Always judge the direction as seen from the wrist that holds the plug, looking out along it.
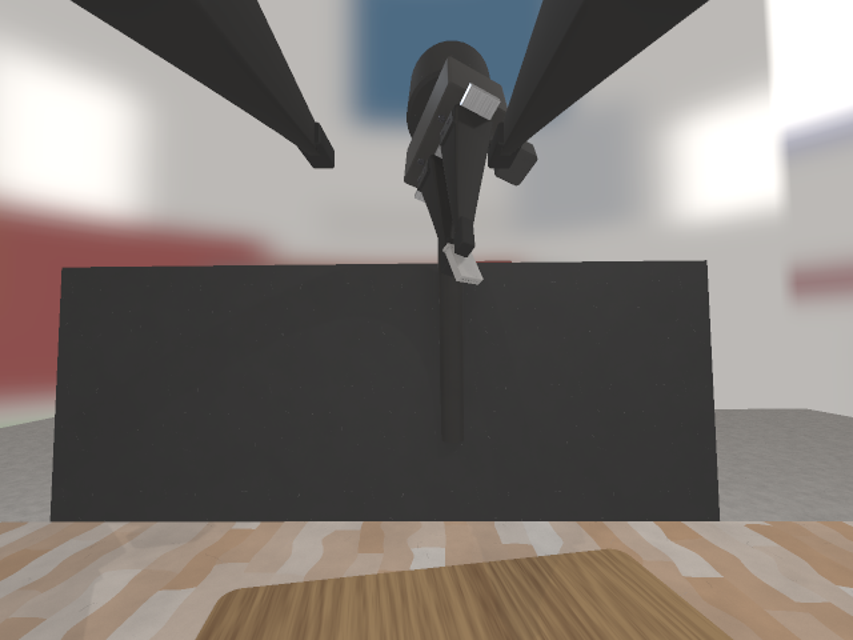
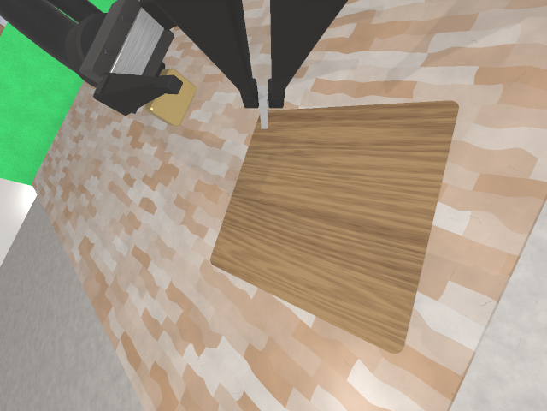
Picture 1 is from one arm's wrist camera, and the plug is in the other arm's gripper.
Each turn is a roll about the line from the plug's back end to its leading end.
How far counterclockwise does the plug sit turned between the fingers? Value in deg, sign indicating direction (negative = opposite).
5

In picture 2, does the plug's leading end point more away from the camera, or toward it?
away
